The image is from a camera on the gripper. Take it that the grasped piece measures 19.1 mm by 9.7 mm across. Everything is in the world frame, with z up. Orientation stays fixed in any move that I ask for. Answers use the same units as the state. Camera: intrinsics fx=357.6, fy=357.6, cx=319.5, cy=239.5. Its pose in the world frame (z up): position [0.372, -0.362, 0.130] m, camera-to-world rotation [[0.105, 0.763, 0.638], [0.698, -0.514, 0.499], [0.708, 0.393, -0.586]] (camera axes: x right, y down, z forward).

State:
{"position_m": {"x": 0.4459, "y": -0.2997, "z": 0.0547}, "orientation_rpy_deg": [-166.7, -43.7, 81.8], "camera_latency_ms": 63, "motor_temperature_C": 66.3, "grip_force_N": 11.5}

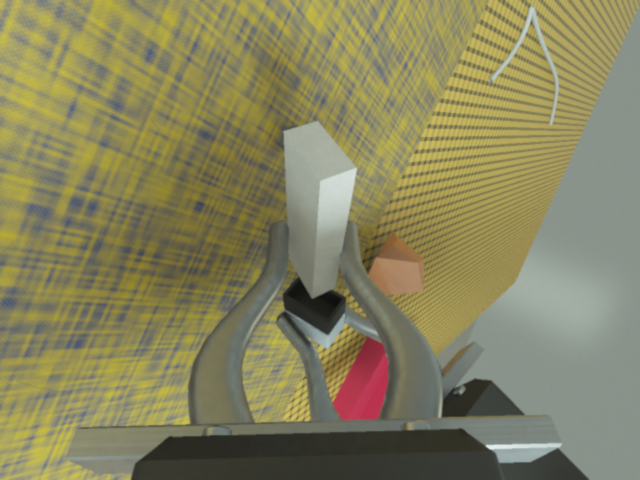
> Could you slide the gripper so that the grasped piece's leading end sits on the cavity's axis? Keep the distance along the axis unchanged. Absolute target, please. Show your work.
Now at {"x": 0.4459, "y": -0.2997, "z": 0.0547}
Move by {"x": -0.0001, "y": 0.0018, "z": -0.0006}
x: 0.4459 - 0.0001 = 0.4458
y: -0.2997 + 0.0018 = -0.2979
z: 0.0547 - 0.0006 = 0.0541
Answer: {"x": 0.4458, "y": -0.2979, "z": 0.0541}
